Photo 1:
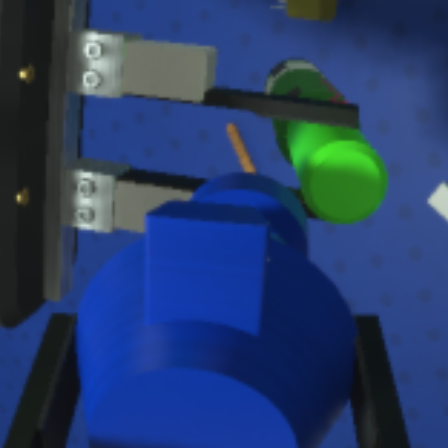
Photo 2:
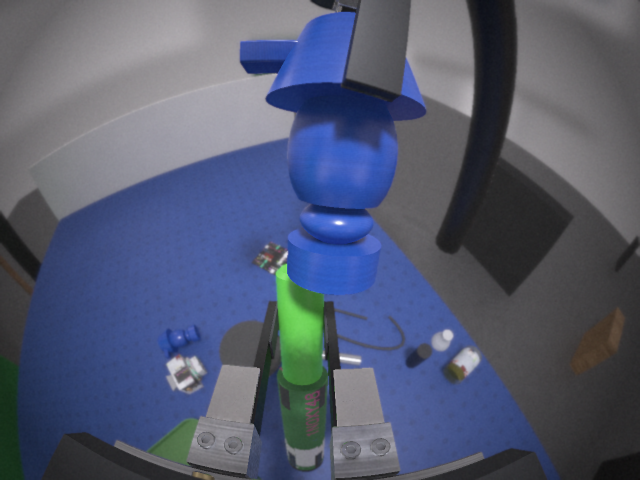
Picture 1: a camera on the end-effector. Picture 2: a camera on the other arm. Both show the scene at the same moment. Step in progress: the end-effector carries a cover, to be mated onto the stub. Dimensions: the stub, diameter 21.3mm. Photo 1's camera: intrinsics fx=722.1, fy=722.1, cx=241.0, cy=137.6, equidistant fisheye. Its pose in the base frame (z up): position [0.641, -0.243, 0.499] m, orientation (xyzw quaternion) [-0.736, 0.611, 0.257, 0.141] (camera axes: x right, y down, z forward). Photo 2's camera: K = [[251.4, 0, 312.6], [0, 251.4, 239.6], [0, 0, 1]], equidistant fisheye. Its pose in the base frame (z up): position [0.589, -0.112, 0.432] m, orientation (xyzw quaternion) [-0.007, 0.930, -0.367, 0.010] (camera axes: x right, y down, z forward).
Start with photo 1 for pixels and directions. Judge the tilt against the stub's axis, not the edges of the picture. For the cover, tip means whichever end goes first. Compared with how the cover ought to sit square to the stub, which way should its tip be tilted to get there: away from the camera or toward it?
Away from the camera
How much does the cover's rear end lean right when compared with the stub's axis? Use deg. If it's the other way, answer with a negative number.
-6
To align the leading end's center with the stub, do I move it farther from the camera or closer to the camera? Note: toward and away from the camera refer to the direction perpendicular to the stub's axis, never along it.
closer
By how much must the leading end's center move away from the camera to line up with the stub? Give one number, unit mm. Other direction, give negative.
-3.2
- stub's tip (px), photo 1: (346, 185)
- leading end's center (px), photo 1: (244, 232)
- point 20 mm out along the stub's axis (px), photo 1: (359, 210)
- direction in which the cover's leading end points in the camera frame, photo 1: [0.09, -0.26, 0.96]
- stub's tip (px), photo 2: (300, 268)
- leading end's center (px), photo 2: (331, 272)
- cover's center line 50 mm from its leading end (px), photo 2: (344, 119)
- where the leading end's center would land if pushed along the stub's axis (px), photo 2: (330, 290)
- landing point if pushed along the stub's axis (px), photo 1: (244, 223)
